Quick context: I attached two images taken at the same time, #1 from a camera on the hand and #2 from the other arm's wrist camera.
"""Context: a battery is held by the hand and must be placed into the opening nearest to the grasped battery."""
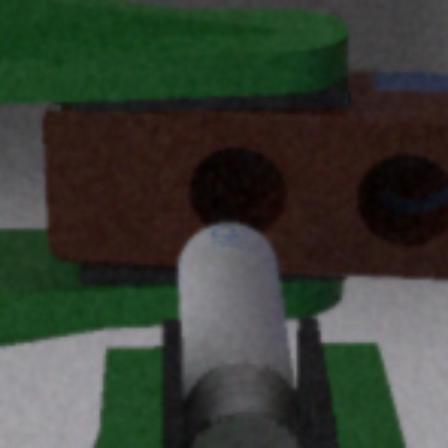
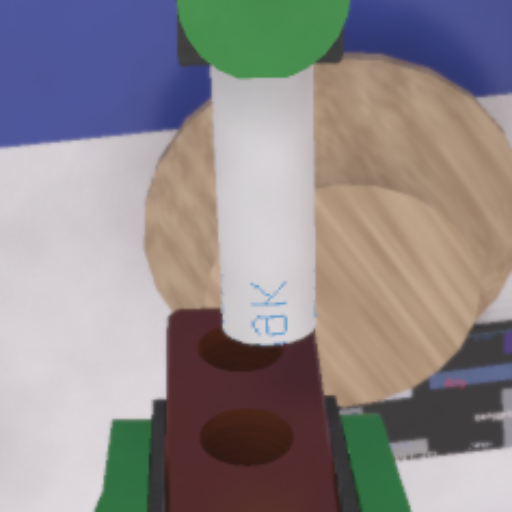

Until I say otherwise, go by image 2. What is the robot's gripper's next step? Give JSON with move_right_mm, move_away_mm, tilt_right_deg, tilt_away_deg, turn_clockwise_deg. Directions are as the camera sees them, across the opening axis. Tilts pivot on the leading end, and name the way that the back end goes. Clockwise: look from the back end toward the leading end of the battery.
{"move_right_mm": -2.5, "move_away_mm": -0.9, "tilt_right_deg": 2, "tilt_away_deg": -10, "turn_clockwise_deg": 0}
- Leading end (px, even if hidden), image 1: [227, 267]
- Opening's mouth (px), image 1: [237, 193]
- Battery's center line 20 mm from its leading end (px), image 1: [235, 346]
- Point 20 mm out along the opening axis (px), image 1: [213, 265]
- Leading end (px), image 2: [269, 328]
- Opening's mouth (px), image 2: [246, 436]
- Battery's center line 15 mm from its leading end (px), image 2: [265, 200]
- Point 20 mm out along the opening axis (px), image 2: [246, 292]
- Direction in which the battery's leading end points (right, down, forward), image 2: [0.06, 0.88, 0.46]
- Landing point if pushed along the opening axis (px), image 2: [267, 432]
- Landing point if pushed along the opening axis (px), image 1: [244, 214]
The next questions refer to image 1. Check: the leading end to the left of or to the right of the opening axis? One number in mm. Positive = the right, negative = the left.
1.5
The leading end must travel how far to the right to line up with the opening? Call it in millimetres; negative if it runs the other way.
-1.5
